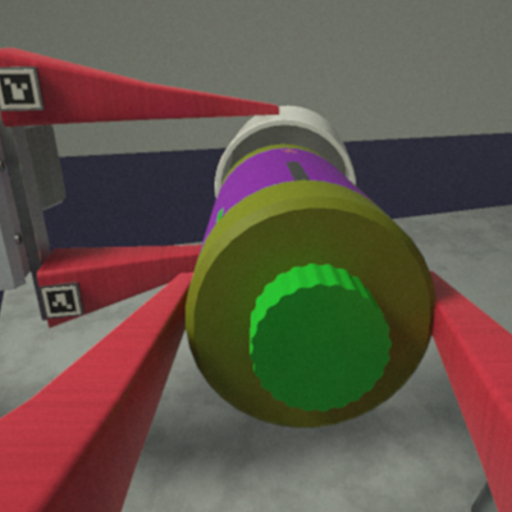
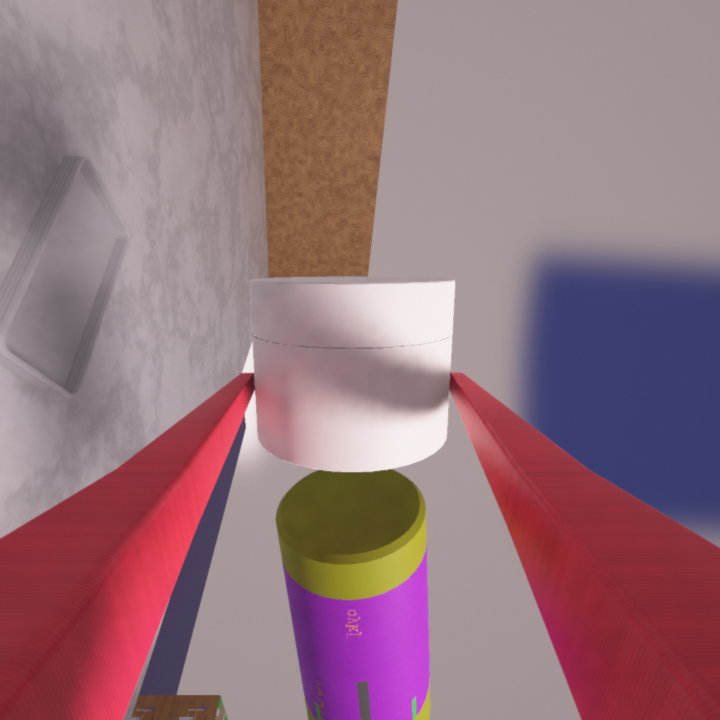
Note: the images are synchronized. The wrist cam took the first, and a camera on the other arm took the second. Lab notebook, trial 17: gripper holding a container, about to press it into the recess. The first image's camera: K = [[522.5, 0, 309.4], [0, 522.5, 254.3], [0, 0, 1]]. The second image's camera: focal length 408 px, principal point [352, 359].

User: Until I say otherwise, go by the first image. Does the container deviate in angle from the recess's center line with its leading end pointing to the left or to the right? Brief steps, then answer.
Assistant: Leading end at [283, 211]
50 mm back along its center line: [293, 245]
If it were straight, that would be at [278, 256]
The difference has a component of 13.1 px to the right
At about 3.02 px/mm, that's 13.1 / 3.02 = 4.3 mm
Its tail end leans asin(4.3 / 50) = 5° that way, so its leading end points to the left
Answer: Left
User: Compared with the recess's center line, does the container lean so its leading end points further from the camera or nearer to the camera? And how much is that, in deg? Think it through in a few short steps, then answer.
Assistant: Leading end at [283, 211]
50 mm back along its center line: [293, 245]
If it were straight, that would be at [278, 256]
The difference has a component of 12.5 px nearer to the camera
At about 2.8 px/mm, that's 12.5 / 2.8 = 4.5 mm
Its tail end leans asin(4.5 / 50) = 5° that way, so its leading end points further from the camera
Answer: Further, 5°
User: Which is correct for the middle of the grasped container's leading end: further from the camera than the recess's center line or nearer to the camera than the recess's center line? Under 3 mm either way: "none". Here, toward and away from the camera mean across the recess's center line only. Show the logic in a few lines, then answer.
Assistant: The first image: leading end at [283, 211], recess at [285, 191]
The second image: leading end at [350, 501], recess at [352, 427]
Let g be the gap along the axis, d the offset away from the first image's camera, and s the offset to the right in the first image
s ≈ 0.2 mm
In the first image it looks 8.6 mm out along the axis: 0.26 g + 0.96 d = 8.6
In the second image it looks 27.6 mm out along the axis: 0.93 g + 0.05 d - 0.37 s = 27.6
Solving: g = 29.7 mm, d = 0.9 mm
Answer: none
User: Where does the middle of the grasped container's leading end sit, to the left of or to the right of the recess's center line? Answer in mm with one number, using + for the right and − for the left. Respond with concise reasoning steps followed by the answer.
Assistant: Leading end at [283, 211], recess at [285, 191]
Gap along the axis ≈ 29.9 mm
Pushed straight in, it lands at [286, 192]
Its miss has a component of 0.5 px to the right
Scale that way ≈ 2.11 px/mm
Offset = 0.5 / 2.11 = 0.2 mm
Answer: 0.2
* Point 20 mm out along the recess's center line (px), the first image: [284, 203]
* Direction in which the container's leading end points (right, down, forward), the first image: [-0.11, -0.30, 0.95]
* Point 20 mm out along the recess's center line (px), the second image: [352, 477]
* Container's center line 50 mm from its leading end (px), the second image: [359, 601]
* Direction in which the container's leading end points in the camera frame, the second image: [-0.08, -0.95, -0.31]
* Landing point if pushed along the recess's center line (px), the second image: [349, 427]
